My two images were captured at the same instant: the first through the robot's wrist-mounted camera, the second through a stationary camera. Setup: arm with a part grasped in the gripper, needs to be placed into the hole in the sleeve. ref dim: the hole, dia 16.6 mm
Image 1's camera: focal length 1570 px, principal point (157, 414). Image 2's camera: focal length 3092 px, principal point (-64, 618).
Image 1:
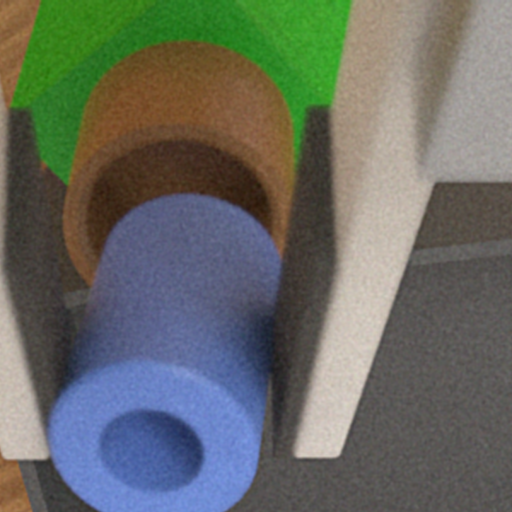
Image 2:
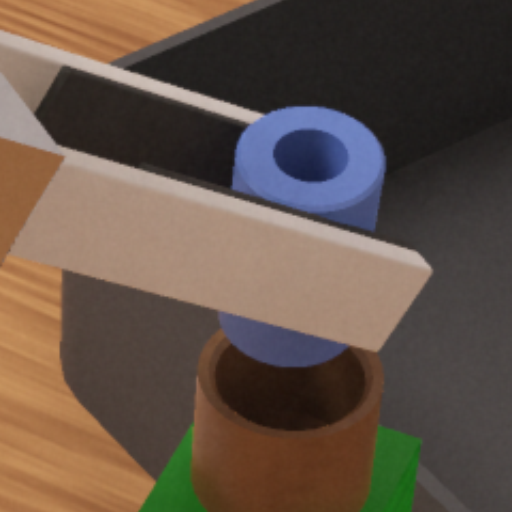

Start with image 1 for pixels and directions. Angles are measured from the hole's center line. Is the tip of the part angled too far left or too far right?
Too far right
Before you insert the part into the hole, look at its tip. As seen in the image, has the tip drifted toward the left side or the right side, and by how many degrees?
The right side, 5 degrees
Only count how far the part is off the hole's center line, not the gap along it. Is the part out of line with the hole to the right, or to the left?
right
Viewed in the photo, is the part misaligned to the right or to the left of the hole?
Right
